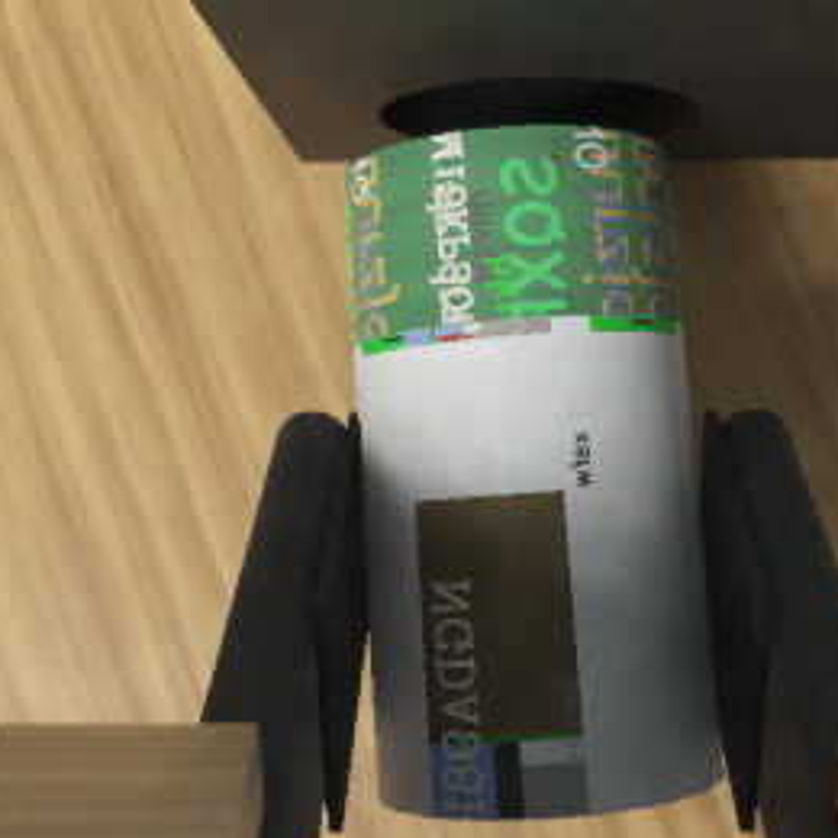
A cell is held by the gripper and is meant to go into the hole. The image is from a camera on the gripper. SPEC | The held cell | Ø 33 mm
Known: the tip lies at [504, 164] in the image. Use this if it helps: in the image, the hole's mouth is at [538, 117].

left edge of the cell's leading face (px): [345, 176]
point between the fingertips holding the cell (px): [532, 510]
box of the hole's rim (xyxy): [378, 77, 700, 149]
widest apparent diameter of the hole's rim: 322 px
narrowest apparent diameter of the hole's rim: 72 px
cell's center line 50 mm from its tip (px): [541, 667]
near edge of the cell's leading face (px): [501, 123]
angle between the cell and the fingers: 57.2°
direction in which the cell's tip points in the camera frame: [-0.07, -0.98, 0.19]
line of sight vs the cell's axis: 76.8°
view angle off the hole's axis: 77.1°
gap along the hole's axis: 6.0 mm
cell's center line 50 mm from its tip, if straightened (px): [506, 665]
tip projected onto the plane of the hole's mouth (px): [503, 107]
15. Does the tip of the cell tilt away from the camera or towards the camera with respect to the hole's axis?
away
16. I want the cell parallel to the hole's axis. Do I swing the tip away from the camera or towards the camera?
towards
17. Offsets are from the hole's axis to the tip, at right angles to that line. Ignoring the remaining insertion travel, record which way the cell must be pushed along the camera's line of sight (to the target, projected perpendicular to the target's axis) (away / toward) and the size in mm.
Away, 4.4 mm
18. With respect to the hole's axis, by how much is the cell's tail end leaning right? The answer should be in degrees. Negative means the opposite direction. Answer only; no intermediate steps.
3.9
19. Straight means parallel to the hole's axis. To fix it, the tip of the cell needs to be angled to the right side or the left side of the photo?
It needs to be angled to the right side.
